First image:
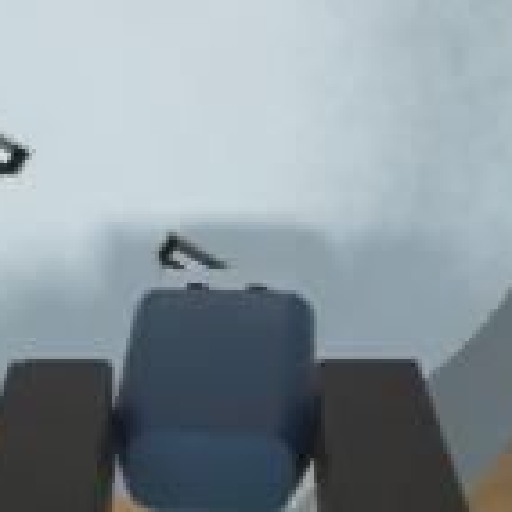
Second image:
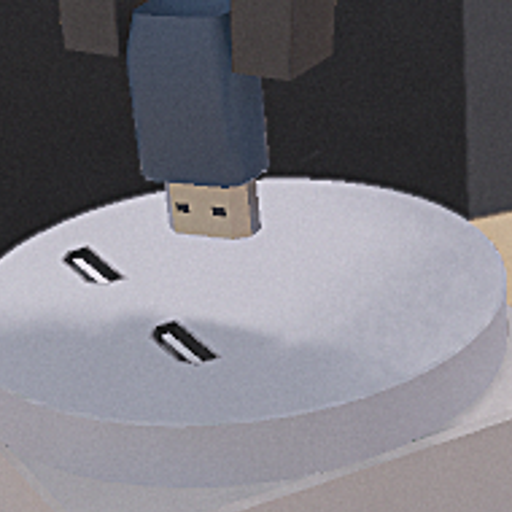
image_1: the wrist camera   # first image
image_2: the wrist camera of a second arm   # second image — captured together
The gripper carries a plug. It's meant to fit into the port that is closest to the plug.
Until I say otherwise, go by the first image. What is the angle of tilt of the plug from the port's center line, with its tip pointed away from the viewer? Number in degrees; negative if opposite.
+1
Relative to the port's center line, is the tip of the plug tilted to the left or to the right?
right
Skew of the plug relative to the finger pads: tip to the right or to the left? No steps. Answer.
right
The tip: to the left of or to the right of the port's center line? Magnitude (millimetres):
right, 1.9 mm
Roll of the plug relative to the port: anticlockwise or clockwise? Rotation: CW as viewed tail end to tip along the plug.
anticlockwise
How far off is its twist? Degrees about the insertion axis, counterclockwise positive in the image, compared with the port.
+33
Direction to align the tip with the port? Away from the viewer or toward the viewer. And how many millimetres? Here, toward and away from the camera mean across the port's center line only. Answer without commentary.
away, 7.9 mm
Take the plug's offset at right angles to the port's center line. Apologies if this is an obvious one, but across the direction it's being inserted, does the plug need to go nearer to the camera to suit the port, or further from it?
further
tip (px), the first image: (229, 287)
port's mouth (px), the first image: (212, 280)
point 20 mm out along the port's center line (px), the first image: (207, 378)
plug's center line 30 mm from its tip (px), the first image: (211, 454)
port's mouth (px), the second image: (180, 343)
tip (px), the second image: (211, 231)
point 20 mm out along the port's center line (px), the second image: (167, 217)
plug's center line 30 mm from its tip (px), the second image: (188, 27)
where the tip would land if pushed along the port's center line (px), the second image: (220, 323)
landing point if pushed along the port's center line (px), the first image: (231, 220)
